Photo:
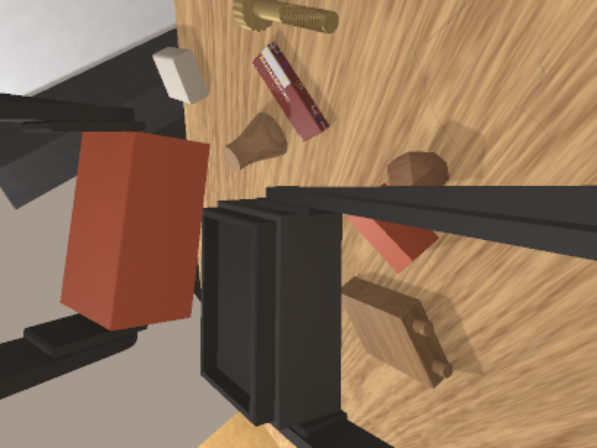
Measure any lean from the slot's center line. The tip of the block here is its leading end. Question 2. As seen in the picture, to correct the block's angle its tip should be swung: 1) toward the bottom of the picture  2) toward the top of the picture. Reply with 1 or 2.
2

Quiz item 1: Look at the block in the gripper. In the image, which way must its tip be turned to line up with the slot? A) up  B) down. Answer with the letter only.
A

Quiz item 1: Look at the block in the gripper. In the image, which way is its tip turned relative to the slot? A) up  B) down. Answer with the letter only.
B

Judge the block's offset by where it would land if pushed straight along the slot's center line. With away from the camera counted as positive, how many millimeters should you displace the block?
7 mm

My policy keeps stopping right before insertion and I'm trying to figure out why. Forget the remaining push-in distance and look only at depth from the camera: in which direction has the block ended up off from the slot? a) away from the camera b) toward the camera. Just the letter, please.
b

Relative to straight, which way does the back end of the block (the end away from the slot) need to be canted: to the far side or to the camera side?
Far side

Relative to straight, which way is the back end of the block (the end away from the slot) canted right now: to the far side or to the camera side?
Camera side

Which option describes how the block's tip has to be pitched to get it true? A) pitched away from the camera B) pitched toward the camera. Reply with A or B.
B

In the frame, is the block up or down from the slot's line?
It's up from the line in the frame.

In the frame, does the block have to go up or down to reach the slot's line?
It has to go down in the frame.
